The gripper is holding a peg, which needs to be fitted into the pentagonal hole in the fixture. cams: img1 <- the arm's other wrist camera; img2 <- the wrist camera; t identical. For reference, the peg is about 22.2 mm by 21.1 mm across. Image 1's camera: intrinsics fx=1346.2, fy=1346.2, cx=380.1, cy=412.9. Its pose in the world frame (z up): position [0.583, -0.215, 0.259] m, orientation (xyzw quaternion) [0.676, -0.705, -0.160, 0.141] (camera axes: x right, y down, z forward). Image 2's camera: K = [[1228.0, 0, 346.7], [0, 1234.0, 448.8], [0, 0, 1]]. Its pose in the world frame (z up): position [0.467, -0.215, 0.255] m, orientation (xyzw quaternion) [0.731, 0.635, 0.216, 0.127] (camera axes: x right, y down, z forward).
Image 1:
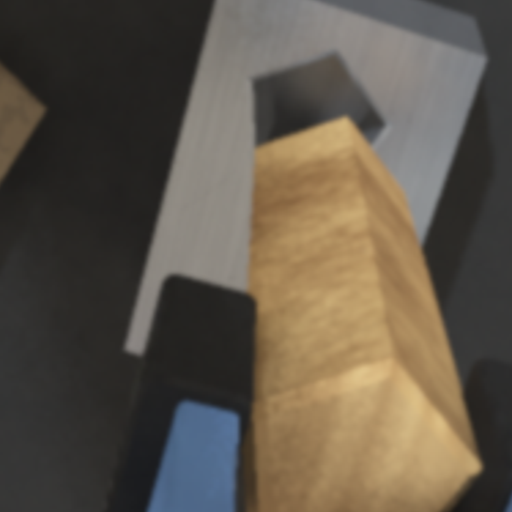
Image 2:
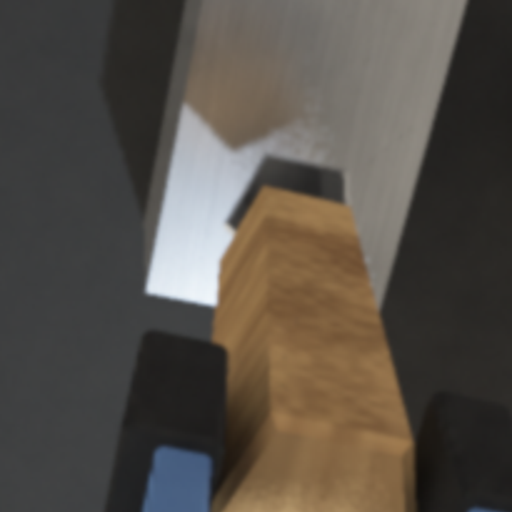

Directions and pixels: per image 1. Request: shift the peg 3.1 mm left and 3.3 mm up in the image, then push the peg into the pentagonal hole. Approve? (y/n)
No. Tilt the peg's back end 4.9° left, pivoting on its tip. Then make that move, and guide it straight in.
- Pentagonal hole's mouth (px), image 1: (312, 126)
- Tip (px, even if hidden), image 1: (323, 191)
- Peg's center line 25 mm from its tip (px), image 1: (329, 249)
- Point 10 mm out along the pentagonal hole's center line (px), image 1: (308, 140)
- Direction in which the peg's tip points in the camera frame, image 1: [-0.07, -0.44, 0.89]
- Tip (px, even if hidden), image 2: (293, 252)
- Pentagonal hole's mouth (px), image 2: (293, 217)
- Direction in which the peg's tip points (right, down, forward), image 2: [-0.07, -0.44, 0.89]
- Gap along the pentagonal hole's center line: 27.7 mm
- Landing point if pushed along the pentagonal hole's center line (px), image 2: (274, 201)
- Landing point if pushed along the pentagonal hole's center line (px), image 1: (332, 146)
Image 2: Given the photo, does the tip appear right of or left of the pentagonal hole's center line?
Left
